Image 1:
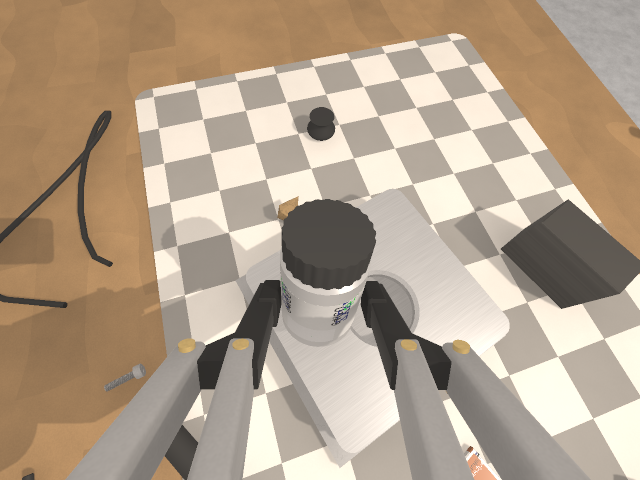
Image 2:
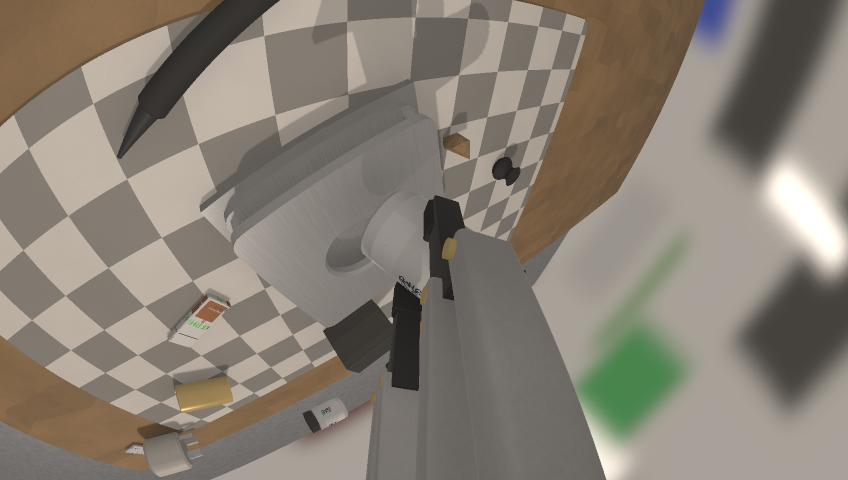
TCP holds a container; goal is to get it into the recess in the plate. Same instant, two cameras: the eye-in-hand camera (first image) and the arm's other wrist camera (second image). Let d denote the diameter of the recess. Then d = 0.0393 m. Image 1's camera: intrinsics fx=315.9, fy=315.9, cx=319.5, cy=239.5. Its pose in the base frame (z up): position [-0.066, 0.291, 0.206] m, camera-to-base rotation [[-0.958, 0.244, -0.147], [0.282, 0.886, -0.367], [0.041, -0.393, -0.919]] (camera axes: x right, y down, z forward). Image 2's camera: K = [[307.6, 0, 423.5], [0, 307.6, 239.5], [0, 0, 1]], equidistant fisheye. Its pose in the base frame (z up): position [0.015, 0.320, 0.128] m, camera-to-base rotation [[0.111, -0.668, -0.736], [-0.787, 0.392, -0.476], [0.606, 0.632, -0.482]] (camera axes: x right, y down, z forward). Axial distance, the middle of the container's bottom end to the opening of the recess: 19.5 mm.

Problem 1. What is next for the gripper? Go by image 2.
Tilt the container's back end 12° left and 13° towards the camera, pivoting on its leading end. Shift the container 18 mm left and 32 mm away from the camera. Then slide it straight in.
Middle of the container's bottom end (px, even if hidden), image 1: (317, 313)
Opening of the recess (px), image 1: (381, 307)
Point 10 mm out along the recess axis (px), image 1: (385, 303)
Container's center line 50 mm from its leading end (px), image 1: (326, 249)
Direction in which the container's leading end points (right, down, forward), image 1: [-0.07, 0.65, 0.75]
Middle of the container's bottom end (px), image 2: (385, 220)
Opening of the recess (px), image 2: (360, 249)
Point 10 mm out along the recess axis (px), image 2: (369, 261)
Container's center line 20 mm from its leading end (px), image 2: (421, 246)
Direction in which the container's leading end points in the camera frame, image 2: [-0.79, -0.57, 0.24]
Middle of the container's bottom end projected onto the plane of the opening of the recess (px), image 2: (363, 195)
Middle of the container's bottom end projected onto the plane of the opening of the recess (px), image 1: (316, 320)
